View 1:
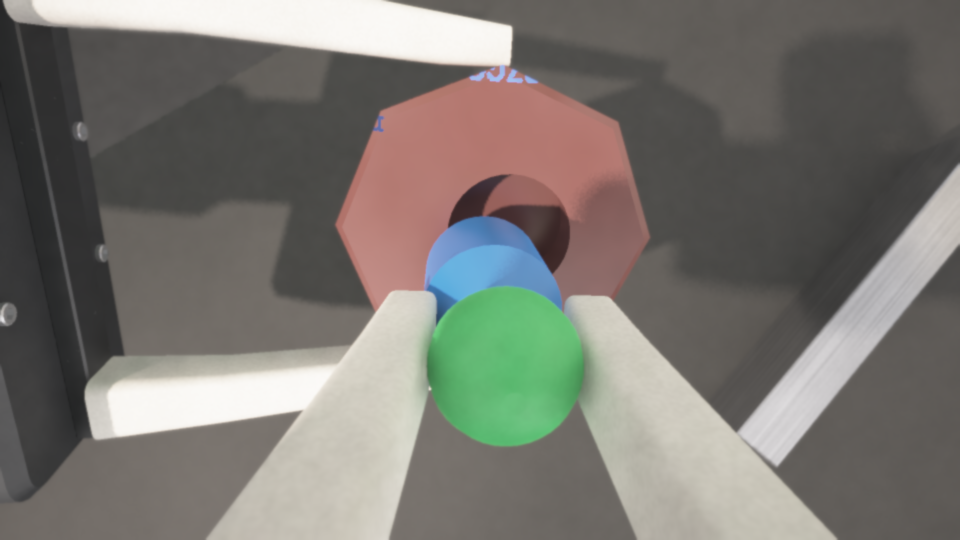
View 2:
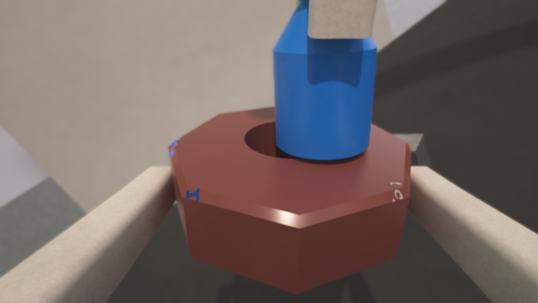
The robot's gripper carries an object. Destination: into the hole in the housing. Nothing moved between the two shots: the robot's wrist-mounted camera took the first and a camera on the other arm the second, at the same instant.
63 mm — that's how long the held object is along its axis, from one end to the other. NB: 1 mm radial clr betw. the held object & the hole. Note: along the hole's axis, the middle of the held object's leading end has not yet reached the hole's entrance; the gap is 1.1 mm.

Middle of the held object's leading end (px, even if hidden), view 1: (483, 271)
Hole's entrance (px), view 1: (508, 235)
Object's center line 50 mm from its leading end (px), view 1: (504, 363)
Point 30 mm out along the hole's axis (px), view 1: (517, 278)
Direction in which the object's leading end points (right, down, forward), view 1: [-0.07, -0.28, 0.96]
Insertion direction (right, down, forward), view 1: [-0.01, -0.32, 0.95]
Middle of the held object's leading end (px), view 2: (321, 141)
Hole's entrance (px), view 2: (290, 137)
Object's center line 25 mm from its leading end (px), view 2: (323, 57)
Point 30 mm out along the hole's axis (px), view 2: (293, 40)
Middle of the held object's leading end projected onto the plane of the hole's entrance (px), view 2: (321, 144)
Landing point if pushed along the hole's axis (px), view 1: (483, 270)
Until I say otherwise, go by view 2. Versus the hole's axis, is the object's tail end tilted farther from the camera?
Yes
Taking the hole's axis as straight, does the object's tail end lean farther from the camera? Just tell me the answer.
Yes
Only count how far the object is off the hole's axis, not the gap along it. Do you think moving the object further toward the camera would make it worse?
Yes
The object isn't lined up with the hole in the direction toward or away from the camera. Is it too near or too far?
Too near
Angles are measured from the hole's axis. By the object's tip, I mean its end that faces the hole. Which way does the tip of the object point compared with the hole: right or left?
Right
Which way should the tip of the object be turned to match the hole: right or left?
Left
